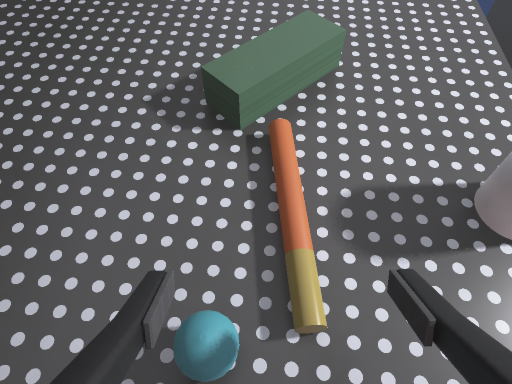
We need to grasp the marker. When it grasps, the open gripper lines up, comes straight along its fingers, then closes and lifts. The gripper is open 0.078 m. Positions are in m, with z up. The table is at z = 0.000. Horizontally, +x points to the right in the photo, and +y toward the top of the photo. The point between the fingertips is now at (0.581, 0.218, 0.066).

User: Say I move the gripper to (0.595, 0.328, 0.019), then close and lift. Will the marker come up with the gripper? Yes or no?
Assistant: No
